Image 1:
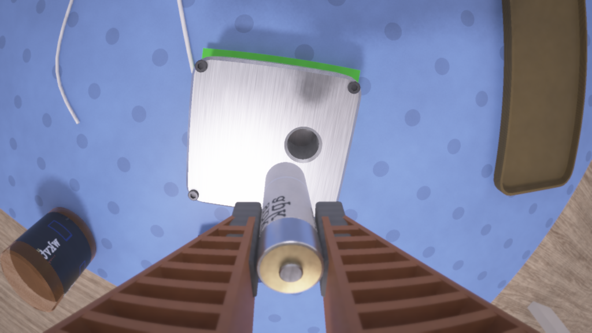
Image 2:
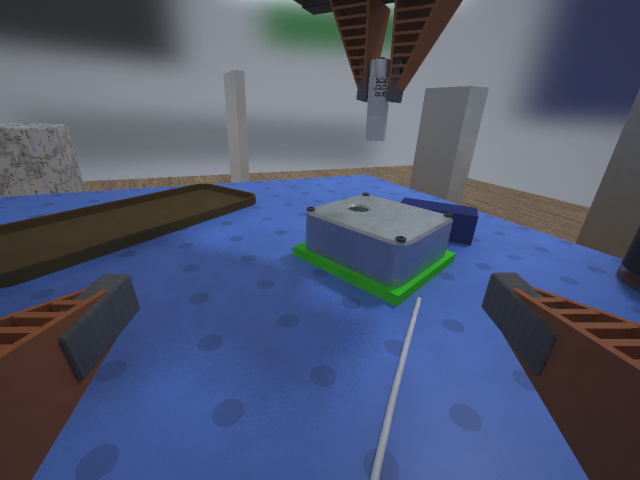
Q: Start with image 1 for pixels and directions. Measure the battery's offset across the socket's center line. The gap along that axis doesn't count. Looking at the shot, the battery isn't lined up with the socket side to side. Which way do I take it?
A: Right
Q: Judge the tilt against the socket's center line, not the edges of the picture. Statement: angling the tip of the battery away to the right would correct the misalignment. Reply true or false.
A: true
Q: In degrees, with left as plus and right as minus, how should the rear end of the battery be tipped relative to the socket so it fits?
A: +1.9°
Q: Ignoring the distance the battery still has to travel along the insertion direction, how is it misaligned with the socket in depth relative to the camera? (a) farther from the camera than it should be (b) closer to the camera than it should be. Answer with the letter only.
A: b
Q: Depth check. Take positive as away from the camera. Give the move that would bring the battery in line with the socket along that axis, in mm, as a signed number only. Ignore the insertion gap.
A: +3.2
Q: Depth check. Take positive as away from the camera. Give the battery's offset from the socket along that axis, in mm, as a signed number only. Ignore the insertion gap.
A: -3.2
